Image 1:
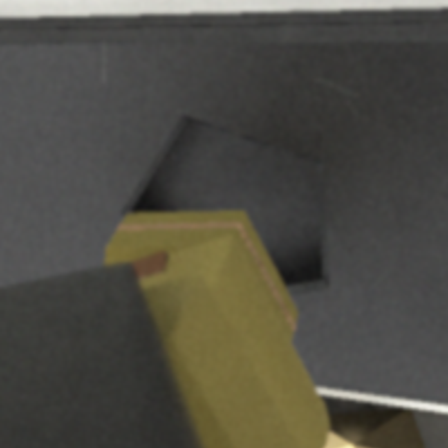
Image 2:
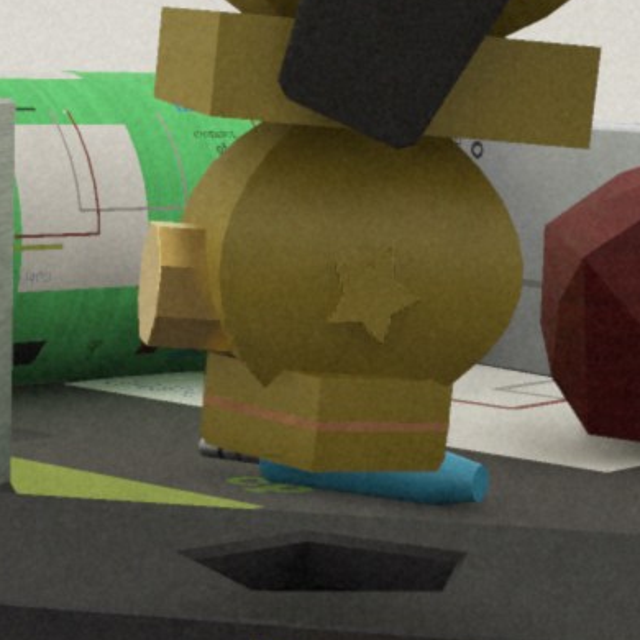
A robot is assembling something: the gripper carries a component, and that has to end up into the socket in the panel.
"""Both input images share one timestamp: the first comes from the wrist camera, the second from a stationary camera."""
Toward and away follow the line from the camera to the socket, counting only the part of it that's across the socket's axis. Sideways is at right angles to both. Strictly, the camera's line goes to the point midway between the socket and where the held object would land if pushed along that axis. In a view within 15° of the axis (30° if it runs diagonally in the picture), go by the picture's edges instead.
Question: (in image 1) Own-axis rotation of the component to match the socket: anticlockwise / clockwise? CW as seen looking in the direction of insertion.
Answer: clockwise

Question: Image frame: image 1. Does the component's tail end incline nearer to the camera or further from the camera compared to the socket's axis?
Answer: nearer

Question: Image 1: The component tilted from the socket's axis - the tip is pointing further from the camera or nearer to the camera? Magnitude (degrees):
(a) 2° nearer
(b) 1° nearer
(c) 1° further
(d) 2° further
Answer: d

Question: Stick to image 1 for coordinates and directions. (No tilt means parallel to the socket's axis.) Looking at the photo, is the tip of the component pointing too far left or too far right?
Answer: It's pointing too far left.

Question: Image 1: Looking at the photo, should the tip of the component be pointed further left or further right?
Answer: It should be pointed further right.

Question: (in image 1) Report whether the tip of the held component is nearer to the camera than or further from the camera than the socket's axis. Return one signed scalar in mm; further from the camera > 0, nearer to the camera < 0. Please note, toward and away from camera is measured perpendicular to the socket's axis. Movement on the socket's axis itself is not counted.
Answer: +2

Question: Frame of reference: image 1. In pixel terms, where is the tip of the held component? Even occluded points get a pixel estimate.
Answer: (200, 280)

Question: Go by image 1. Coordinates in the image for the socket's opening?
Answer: (229, 220)

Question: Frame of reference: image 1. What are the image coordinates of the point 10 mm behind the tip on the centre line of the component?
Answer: (181, 324)

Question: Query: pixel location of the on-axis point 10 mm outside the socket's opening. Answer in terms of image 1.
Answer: (208, 256)

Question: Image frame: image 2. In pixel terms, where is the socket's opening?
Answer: (329, 562)

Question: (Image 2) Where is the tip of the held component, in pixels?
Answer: (324, 451)

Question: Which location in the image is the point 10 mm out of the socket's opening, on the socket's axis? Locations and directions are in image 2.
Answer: (333, 468)

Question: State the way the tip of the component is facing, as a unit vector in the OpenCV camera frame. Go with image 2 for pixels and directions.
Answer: [-0.09, 0.98, 0.17]

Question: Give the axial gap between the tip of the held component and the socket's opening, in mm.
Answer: 12

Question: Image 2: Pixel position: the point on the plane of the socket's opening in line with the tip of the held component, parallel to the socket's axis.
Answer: (320, 566)

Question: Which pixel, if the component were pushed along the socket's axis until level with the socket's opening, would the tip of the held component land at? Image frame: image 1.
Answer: (226, 234)
